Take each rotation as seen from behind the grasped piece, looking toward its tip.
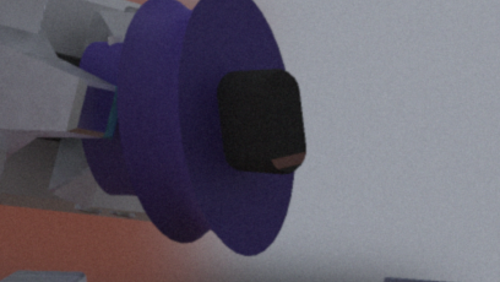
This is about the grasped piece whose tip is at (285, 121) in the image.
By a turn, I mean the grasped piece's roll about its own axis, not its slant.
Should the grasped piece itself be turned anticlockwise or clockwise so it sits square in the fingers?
Anticlockwise
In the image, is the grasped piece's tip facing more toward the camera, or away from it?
Toward
